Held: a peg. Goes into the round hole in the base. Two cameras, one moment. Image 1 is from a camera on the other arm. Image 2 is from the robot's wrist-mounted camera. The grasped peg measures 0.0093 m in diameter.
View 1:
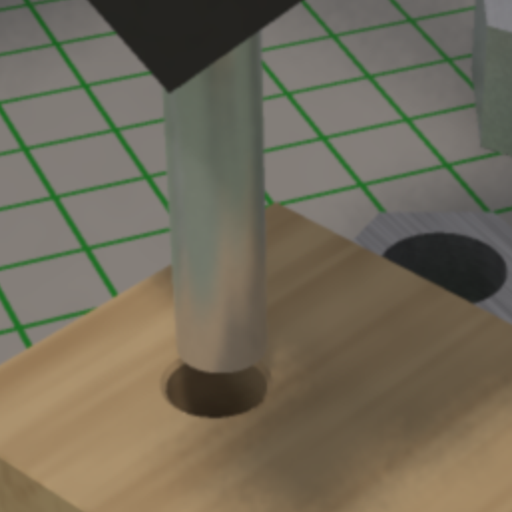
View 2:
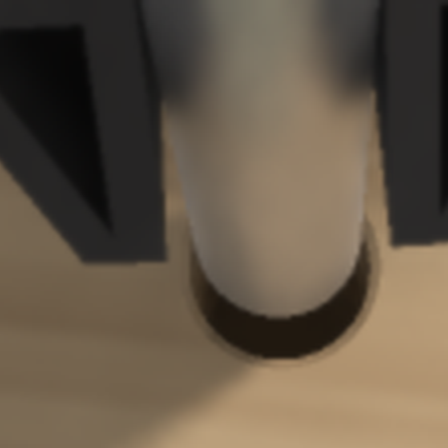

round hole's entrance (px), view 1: [216, 382]
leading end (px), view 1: [222, 344]
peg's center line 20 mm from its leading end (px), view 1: [216, 178]
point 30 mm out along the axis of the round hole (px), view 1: [206, 133]
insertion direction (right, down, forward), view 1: [-0.05, 0.77, 0.63]
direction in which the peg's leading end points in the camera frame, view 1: [-0.05, 0.77, 0.63]
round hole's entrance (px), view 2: [279, 266]
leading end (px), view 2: [277, 232]
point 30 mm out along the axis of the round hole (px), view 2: [271, 147]
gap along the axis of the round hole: 5 mm
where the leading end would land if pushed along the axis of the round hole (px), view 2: [278, 250]
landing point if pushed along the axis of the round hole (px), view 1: [223, 385]
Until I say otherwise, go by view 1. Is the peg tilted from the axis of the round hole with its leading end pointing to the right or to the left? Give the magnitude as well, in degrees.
0°
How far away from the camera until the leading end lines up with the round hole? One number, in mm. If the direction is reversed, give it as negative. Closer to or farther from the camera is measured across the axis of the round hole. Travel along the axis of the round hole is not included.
1
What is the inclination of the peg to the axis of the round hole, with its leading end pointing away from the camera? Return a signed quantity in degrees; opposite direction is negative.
0
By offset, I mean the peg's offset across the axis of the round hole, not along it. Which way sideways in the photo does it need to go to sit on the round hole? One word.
left
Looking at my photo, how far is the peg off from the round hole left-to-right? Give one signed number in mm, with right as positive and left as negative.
+1 mm
